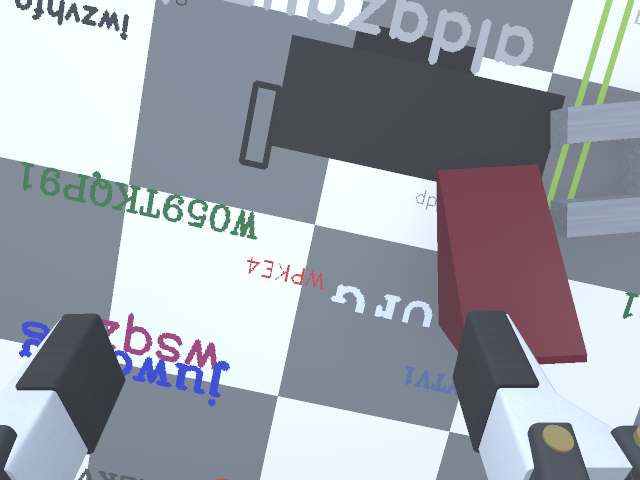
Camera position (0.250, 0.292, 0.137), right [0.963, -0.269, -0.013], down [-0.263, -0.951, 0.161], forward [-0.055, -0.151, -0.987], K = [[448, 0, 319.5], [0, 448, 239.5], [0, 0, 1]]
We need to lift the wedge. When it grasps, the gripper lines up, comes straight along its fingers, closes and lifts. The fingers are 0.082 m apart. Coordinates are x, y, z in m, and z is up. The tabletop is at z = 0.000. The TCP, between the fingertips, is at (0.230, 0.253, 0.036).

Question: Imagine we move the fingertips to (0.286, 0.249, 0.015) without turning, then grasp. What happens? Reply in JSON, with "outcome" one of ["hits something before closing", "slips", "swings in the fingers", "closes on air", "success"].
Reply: {"outcome": "success"}

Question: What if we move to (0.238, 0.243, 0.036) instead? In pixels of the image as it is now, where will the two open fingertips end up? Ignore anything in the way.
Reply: (159, 381) and (500, 379)

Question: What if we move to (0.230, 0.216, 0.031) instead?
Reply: (171, 471) and (485, 470)

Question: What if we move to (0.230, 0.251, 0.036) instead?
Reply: (117, 357) and (460, 355)
